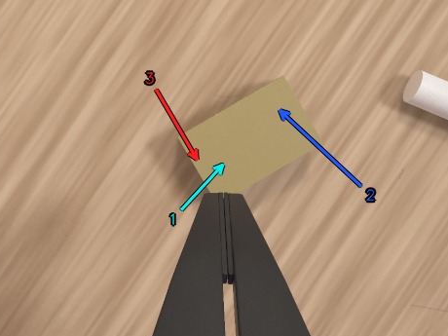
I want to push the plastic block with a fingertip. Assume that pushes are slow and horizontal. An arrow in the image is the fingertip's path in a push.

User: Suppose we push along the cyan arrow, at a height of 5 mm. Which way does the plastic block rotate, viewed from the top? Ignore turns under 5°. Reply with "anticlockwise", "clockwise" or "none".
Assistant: none
